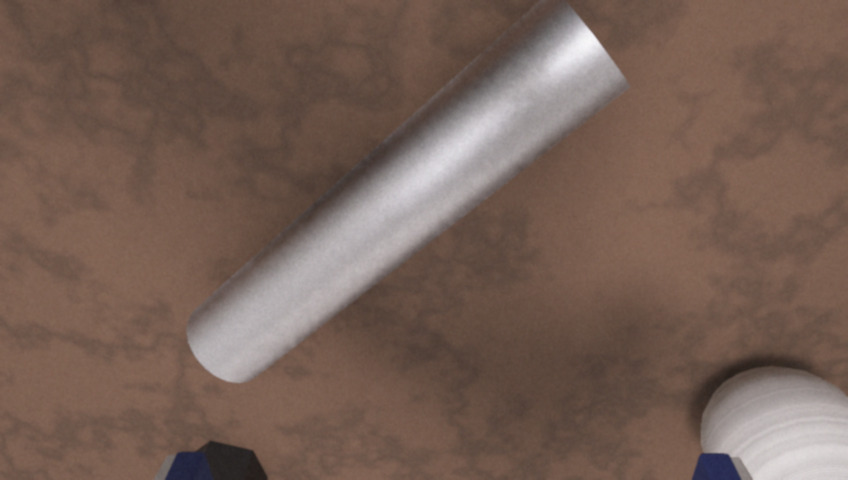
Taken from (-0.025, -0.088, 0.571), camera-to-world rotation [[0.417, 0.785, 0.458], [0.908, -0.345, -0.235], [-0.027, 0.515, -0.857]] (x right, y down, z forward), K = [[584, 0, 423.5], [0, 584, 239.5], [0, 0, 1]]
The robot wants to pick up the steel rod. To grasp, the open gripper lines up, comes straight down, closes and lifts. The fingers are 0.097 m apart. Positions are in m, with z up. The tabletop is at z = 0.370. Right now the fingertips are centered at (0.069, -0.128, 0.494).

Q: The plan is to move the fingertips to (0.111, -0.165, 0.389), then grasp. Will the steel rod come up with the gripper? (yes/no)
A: no

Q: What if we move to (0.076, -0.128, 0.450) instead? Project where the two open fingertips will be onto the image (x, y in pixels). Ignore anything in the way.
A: (281, 354) and (638, 353)
